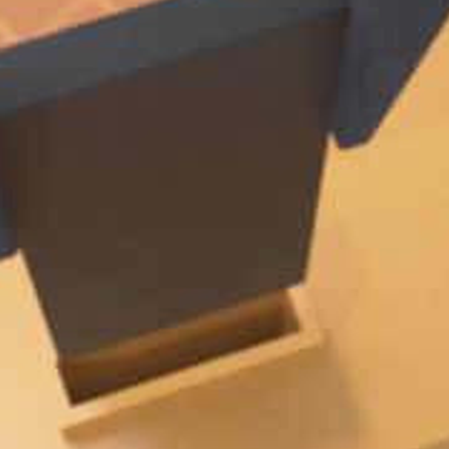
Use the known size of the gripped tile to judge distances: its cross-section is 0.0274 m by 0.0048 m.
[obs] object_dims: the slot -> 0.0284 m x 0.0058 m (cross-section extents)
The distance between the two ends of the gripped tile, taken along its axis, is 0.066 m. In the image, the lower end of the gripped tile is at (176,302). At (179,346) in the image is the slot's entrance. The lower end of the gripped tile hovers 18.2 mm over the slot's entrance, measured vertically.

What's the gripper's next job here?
It's lined up and straight, so guide it straight in.
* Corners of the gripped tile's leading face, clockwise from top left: (44,322), (290,242), (305,283), (59,364)
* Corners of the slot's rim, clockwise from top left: (54,362), (286,285), (303,331), (70,408)
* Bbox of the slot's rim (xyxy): [54, 285, 303, 408]
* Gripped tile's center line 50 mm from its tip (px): (161,120)
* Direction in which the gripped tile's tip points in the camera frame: [-0.07, 0.14, 0.99]
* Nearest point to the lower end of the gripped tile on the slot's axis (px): (176,301)
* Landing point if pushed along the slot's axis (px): (179,347)
